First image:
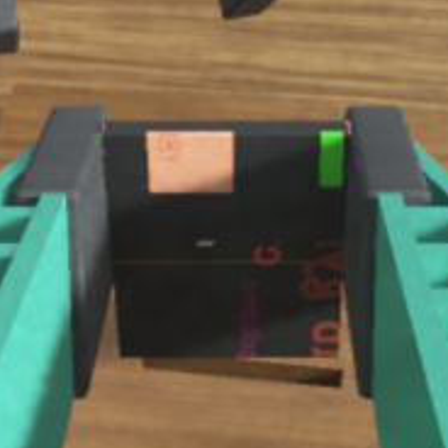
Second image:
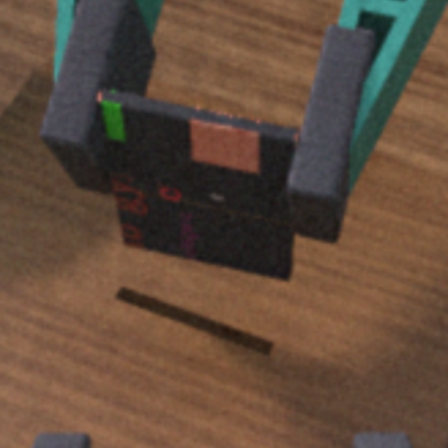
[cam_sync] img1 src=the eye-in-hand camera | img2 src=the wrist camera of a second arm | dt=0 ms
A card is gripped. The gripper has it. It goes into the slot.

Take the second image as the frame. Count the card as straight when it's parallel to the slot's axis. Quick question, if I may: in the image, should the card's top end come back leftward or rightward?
It should come back 3.7° rightward.

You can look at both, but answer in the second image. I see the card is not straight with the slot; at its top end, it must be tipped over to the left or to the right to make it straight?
It must be tipped to the right.

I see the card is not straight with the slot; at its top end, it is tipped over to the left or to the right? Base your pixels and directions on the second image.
It is tipped to the left.

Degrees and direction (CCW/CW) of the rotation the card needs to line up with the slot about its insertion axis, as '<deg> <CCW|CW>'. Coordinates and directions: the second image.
7.7 CW

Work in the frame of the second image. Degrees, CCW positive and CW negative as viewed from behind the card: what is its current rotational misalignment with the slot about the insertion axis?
7.7°

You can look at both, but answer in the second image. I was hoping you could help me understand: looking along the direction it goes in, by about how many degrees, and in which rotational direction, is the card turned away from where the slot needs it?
7.7° counterclockwise

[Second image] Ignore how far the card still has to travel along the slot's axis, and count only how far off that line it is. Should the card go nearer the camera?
Yes

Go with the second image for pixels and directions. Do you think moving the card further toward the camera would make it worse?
No

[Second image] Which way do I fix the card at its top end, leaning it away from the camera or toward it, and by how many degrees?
Away from the camera, 7.5°

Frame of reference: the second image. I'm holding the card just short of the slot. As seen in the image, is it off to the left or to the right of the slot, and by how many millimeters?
To the right, 2 mm
